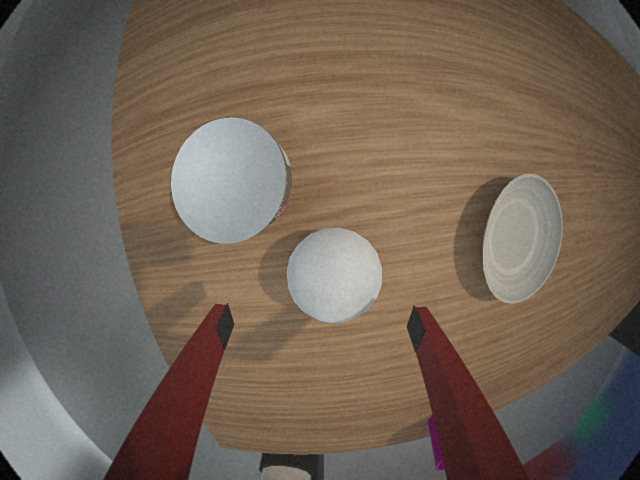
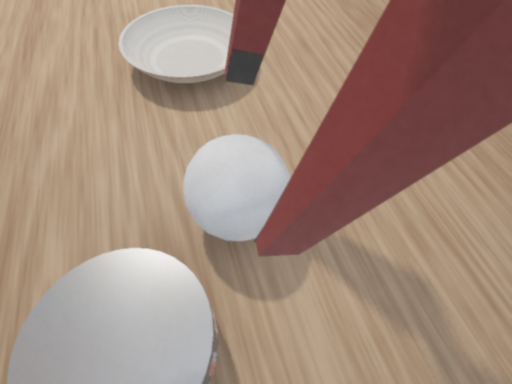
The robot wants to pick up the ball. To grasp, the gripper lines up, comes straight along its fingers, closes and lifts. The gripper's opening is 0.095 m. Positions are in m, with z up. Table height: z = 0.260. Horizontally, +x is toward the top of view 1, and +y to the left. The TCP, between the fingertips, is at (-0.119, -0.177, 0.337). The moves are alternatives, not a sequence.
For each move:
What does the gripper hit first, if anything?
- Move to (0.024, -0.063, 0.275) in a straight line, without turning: The can
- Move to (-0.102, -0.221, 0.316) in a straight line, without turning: The ball
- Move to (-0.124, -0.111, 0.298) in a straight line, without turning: The ball
